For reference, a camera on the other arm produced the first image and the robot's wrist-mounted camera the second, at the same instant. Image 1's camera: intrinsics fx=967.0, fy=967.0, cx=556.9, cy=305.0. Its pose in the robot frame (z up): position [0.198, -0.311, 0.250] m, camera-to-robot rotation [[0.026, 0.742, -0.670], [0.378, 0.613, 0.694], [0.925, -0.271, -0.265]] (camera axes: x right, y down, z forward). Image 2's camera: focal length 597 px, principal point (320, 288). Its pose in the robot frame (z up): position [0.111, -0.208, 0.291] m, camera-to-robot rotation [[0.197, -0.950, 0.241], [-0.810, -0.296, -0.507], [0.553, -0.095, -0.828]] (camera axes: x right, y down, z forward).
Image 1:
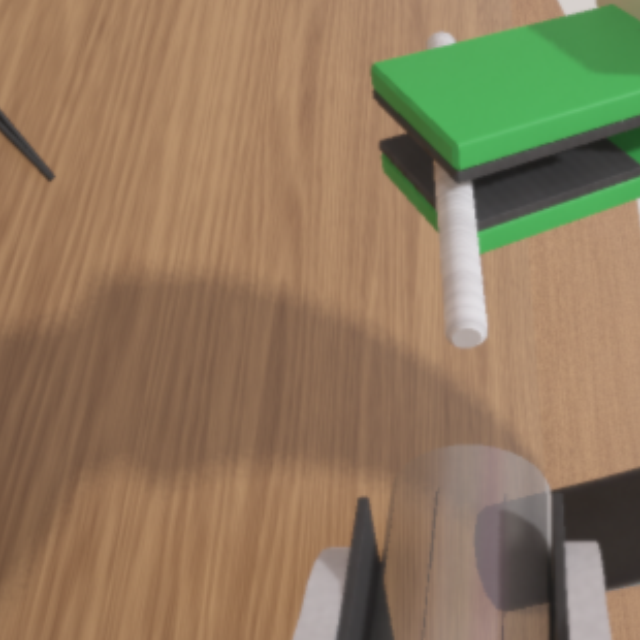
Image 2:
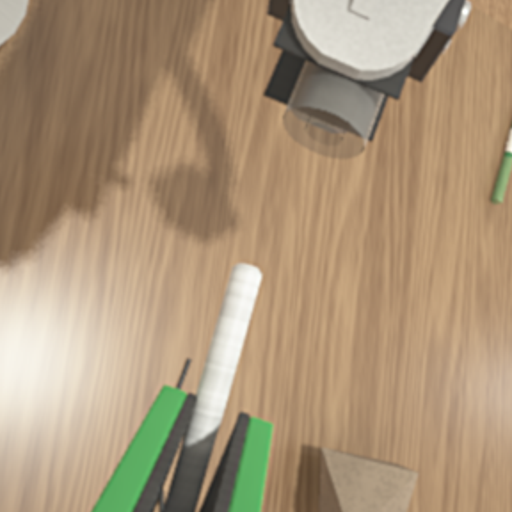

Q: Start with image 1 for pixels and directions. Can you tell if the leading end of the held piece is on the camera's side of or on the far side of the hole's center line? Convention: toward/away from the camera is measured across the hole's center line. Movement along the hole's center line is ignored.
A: far side
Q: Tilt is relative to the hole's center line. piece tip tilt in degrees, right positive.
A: 7
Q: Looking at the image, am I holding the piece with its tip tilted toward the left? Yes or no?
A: No
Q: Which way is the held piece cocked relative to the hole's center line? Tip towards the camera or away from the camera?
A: away
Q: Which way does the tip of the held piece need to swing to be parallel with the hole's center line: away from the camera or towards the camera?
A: towards
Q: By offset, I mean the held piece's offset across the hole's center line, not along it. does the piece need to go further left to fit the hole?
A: no
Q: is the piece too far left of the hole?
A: yes
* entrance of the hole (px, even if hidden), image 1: (471, 498)
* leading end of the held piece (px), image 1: (466, 338)
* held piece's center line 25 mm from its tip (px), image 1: (453, 187)
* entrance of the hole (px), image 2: (323, 134)
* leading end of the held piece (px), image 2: (248, 266)
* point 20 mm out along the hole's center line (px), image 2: (278, 250)
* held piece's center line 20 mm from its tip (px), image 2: (210, 402)
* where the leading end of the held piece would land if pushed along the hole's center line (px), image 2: (302, 131)
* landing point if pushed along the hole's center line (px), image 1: (453, 522)
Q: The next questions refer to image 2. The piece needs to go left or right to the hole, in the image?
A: Right
